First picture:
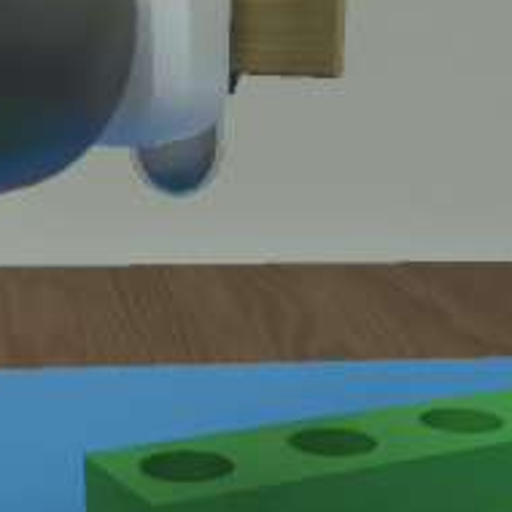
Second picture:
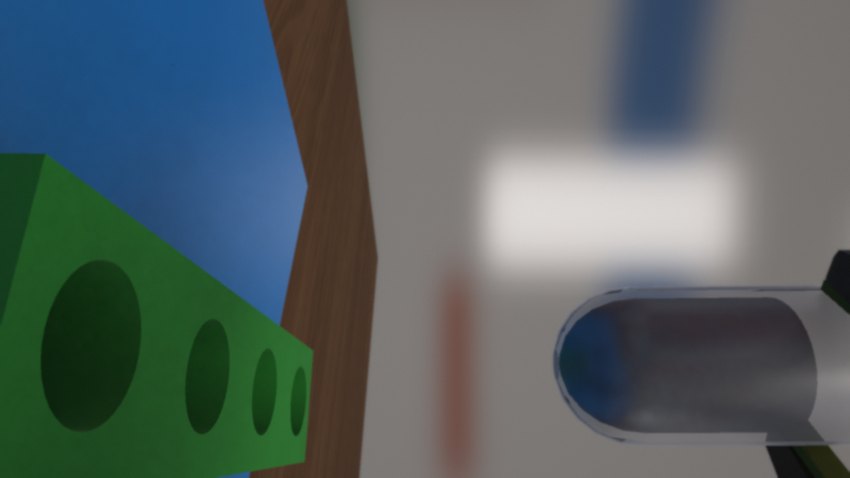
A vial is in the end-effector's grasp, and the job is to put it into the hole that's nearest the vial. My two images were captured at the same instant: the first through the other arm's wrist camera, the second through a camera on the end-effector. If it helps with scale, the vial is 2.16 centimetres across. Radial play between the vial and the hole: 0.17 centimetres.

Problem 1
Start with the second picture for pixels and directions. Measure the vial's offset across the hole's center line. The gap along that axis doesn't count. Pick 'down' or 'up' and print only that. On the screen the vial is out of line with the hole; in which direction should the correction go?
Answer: up
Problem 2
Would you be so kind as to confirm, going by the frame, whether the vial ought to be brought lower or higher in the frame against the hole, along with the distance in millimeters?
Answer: Higher, 2.3 mm
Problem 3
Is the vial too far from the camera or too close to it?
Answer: Too close to the camera, by 3.0 mm.
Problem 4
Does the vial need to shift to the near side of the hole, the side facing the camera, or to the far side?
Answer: far
